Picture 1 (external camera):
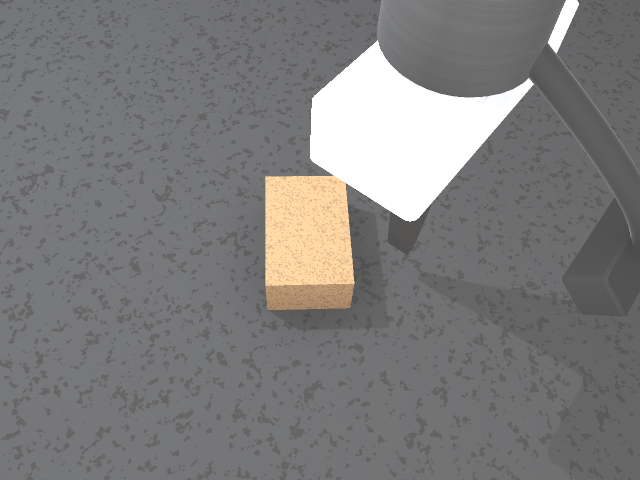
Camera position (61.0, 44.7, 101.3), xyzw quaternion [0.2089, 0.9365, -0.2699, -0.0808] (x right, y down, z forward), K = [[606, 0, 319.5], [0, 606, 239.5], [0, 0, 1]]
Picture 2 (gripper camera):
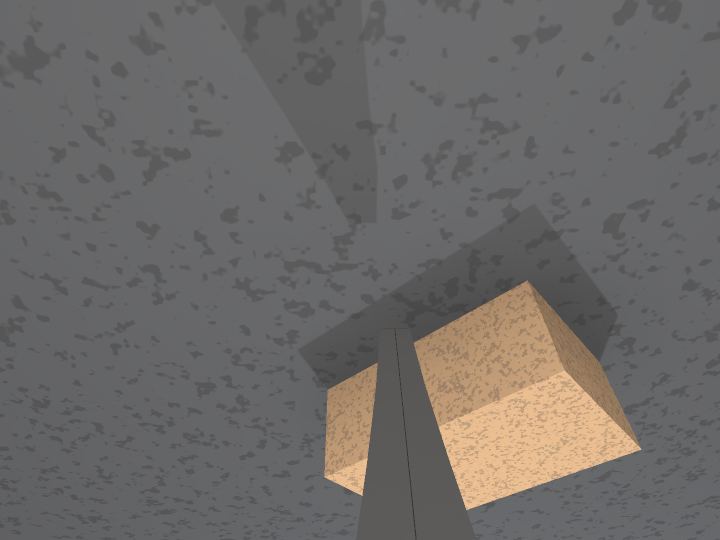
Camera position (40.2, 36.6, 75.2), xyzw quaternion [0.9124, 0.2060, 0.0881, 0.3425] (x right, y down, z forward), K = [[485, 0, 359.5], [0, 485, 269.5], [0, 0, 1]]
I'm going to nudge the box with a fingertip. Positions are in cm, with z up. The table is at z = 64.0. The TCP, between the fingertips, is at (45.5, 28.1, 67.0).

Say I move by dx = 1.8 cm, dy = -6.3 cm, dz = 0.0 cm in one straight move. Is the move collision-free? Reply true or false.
false
